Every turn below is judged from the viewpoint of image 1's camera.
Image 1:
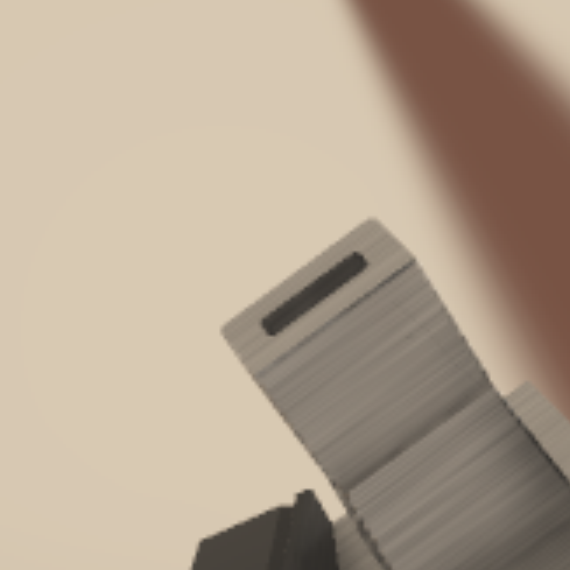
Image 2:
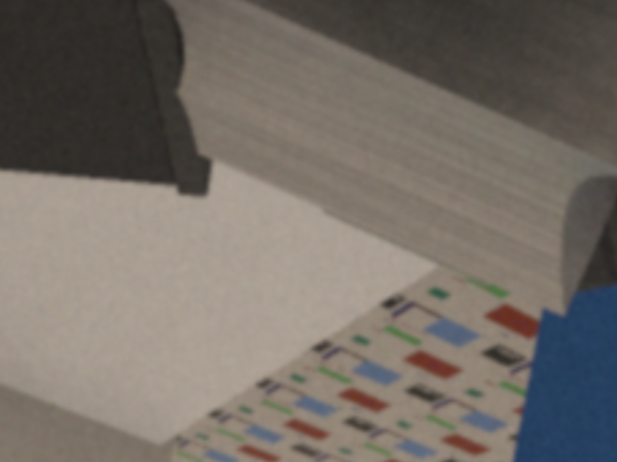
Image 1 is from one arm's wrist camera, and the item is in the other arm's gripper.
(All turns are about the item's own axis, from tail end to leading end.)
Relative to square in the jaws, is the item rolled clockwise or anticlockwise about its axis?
Anticlockwise

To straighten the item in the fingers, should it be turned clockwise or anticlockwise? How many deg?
Clockwise, 18°
